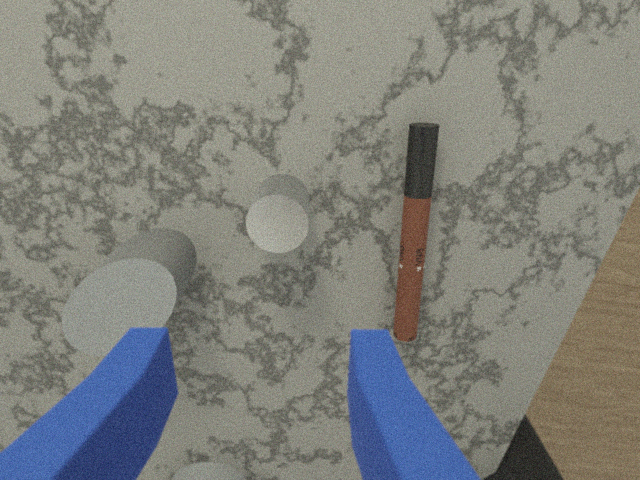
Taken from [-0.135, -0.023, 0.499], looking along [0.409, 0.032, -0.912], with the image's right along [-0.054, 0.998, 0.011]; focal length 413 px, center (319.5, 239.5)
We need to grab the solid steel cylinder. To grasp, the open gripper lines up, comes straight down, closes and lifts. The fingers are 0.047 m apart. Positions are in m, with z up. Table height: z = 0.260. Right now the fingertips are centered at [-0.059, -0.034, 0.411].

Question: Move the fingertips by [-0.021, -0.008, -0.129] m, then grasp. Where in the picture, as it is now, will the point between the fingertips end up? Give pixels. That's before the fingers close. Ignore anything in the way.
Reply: [274, 165]

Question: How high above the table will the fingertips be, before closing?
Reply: 0.021 m

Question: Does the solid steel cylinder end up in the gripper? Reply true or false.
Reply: false
